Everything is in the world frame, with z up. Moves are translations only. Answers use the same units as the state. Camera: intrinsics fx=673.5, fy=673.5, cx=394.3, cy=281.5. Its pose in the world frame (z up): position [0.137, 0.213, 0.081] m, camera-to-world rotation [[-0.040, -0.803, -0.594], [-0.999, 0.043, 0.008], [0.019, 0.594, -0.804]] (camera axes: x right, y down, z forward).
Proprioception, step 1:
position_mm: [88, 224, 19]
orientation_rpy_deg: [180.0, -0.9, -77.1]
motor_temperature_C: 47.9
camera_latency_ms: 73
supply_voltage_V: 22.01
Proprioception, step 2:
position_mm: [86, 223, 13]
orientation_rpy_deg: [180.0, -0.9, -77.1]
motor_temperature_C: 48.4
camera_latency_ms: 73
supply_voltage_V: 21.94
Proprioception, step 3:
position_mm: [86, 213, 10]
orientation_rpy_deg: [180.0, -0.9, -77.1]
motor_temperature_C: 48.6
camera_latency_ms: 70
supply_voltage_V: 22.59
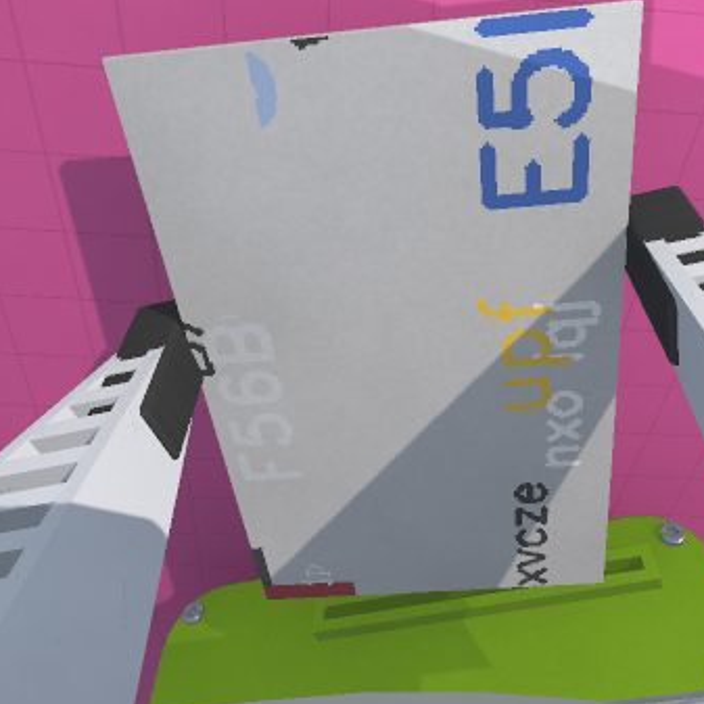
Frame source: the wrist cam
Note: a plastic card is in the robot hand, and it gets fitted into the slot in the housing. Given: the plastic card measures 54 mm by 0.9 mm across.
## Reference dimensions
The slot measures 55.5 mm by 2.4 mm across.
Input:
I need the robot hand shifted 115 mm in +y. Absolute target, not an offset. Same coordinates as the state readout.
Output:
[86, 328, 10]

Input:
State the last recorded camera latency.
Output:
70 ms

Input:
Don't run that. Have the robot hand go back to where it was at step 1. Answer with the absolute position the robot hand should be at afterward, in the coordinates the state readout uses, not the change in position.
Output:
[88, 224, 19]

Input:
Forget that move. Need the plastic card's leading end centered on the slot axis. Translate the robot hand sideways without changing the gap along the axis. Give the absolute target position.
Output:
[87, 207, 6]
